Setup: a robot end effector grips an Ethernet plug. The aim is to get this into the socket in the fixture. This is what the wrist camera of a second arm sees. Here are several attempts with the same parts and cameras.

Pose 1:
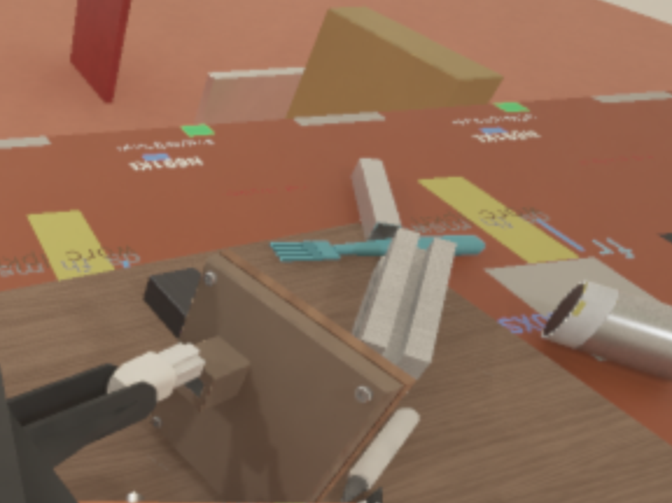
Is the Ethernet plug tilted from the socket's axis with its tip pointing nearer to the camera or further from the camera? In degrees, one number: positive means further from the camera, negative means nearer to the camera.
2.7
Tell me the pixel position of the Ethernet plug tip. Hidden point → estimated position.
(190, 359)
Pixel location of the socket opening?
(190, 380)
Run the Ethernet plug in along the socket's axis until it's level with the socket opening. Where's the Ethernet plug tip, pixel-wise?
(201, 354)

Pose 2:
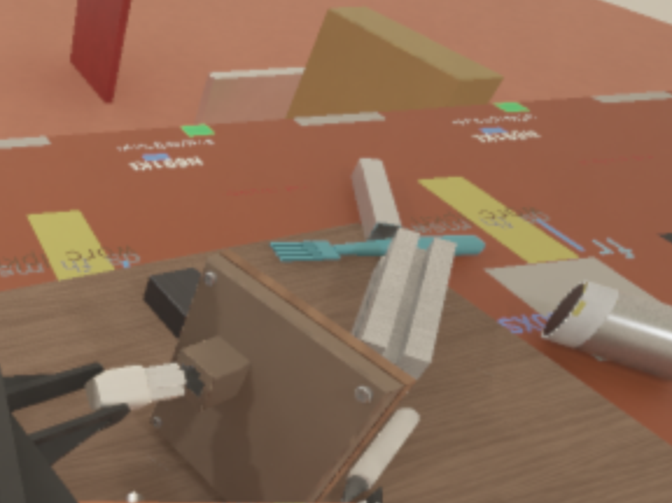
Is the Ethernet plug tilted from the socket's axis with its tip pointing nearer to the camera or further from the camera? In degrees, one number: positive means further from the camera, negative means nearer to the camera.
-4.0
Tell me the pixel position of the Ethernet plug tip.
(176, 380)
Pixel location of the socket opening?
(190, 380)
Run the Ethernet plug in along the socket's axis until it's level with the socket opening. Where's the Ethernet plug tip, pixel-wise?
(194, 373)

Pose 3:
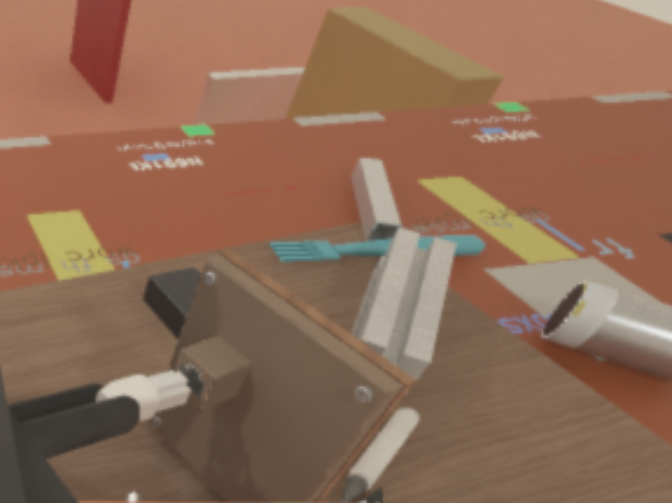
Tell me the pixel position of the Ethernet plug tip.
(179, 386)
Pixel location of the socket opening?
(190, 380)
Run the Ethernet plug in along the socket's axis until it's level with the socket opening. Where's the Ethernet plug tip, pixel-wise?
(185, 383)

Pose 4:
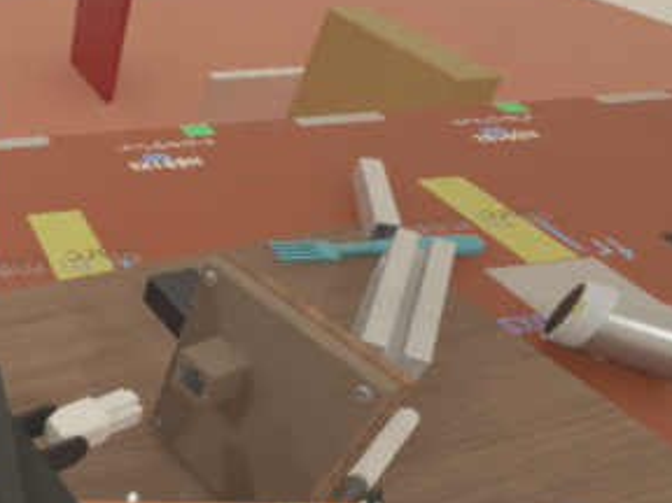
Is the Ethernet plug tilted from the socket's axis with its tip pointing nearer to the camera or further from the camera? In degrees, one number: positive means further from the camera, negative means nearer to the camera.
0.0
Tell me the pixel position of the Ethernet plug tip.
(131, 404)
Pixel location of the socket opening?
(190, 380)
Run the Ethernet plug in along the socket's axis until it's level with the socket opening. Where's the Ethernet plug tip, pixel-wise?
(190, 380)

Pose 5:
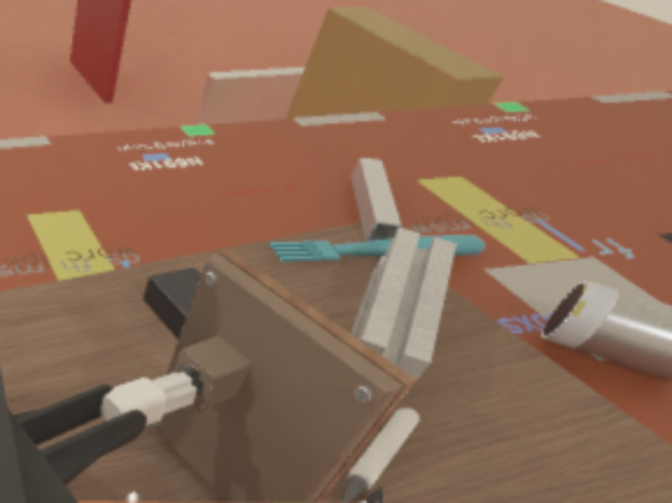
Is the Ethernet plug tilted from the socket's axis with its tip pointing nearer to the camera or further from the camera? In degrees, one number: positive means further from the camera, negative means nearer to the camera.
0.8
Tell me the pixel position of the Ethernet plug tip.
(184, 387)
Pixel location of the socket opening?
(190, 380)
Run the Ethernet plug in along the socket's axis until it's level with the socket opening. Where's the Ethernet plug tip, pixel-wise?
(191, 385)

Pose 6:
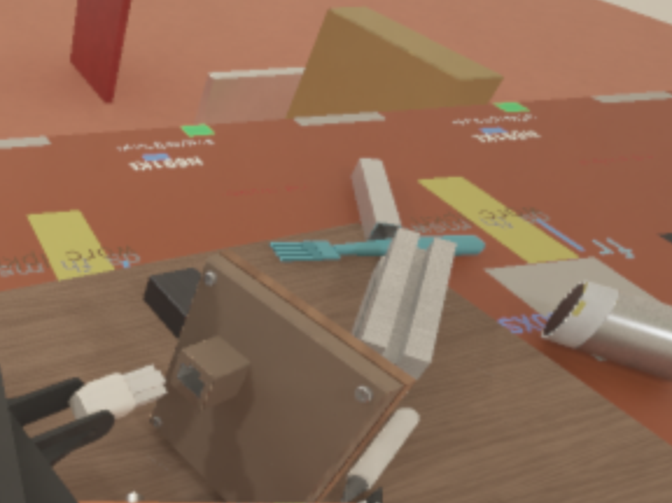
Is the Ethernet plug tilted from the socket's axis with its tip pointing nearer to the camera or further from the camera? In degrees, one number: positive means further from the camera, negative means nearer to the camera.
-2.2
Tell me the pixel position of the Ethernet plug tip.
(155, 382)
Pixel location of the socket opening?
(190, 380)
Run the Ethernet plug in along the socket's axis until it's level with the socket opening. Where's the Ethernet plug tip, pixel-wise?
(182, 371)

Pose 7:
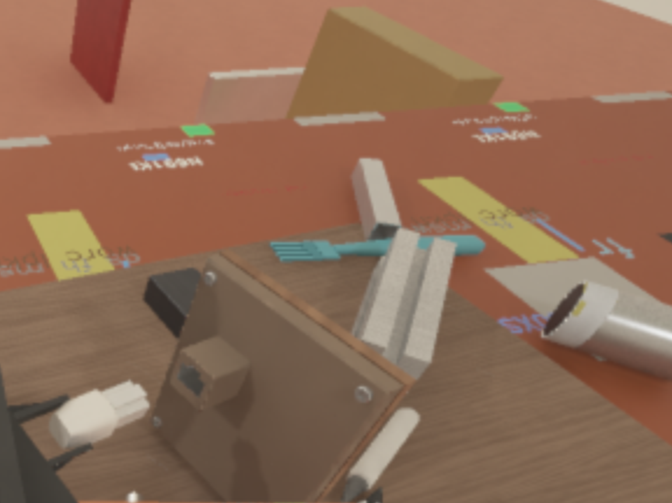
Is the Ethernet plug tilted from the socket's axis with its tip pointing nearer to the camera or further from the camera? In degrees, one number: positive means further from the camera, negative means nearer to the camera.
2.1
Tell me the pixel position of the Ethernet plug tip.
(137, 398)
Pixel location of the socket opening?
(190, 380)
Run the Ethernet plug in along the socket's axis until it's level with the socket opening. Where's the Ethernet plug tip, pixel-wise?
(200, 372)

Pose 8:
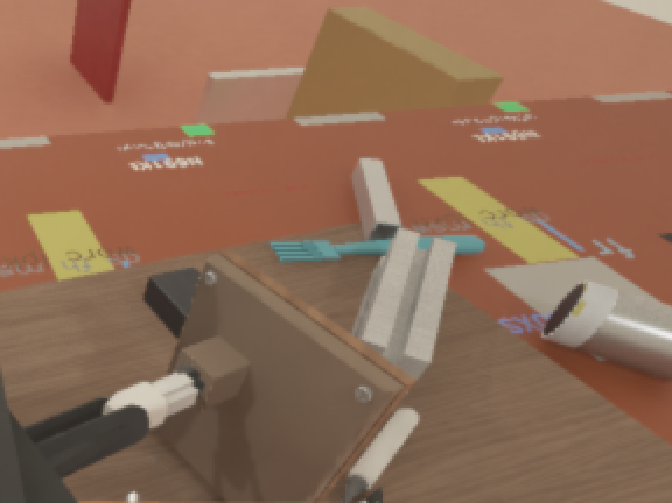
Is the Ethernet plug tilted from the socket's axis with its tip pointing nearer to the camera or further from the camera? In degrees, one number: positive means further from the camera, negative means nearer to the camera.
-2.0
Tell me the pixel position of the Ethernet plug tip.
(185, 387)
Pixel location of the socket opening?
(190, 380)
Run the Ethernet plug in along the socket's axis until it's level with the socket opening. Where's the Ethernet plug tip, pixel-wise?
(191, 385)
